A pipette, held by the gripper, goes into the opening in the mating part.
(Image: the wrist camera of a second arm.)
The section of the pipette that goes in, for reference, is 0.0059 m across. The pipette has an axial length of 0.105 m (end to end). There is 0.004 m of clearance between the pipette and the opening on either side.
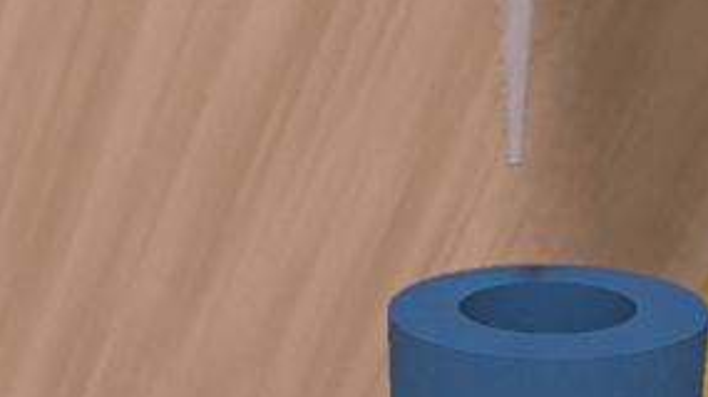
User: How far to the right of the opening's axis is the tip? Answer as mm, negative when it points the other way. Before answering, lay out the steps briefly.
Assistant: Tip at (514, 165), opening at (547, 306)
Gap along the axis ≈ 10.4 mm
Pushed straight in, it lands at (511, 304)
Its miss has a component of 36.1 px left
Scale that way ≈ 12.81 px/mm
Offset = 36.1 / 12.81 = 2.8 mm
Answer: -2.8
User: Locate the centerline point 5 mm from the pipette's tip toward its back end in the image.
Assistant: (515, 93)
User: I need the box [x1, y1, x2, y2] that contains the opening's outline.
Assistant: [458, 281, 637, 334]
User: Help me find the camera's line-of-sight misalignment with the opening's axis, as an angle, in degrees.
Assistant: 73°
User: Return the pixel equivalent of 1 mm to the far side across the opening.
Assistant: 3.8
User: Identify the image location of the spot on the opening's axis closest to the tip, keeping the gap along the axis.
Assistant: (552, 166)
